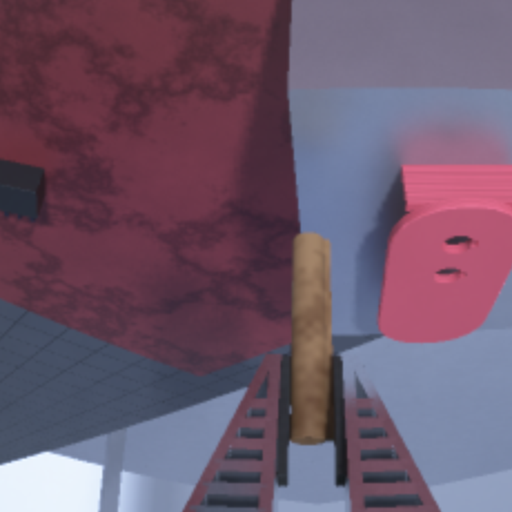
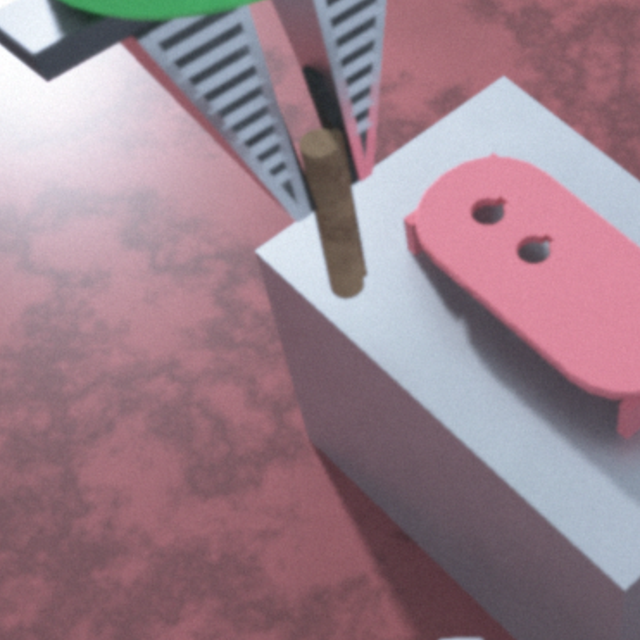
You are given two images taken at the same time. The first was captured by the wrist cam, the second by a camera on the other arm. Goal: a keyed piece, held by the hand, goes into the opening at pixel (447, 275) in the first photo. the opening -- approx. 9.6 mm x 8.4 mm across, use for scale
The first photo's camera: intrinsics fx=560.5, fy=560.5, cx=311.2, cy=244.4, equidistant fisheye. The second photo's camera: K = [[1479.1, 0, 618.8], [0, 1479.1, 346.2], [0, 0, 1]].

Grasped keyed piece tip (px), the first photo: (308, 240)
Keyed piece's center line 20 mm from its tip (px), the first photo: (308, 313)
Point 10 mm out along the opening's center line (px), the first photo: (452, 307)
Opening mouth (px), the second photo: (533, 249)
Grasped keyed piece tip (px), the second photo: (347, 285)
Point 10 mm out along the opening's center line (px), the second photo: (533, 223)
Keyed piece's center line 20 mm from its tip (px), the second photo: (336, 232)
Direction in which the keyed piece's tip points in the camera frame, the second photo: [-0.04, 0.54, 0.84]
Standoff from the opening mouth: 2 mm
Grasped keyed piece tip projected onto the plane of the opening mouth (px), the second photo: (348, 289)
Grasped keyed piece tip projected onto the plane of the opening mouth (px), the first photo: (308, 235)
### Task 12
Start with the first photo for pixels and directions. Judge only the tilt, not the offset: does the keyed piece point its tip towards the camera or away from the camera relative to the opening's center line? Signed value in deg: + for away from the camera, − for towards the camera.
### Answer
0
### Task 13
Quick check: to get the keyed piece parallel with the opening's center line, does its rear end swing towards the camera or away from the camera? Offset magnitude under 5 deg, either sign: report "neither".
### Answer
neither
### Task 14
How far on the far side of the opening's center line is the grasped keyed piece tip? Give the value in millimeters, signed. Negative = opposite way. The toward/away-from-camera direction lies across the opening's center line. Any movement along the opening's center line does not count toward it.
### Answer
-26
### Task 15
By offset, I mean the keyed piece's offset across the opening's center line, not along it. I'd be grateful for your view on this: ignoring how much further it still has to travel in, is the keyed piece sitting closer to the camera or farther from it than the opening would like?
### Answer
closer
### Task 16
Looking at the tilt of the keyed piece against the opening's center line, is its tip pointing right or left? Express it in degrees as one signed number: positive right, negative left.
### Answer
0
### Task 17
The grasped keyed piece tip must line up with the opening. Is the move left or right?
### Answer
Right
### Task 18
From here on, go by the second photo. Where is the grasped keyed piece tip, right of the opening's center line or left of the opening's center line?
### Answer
Left
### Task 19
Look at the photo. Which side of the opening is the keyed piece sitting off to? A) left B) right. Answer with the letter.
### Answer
A
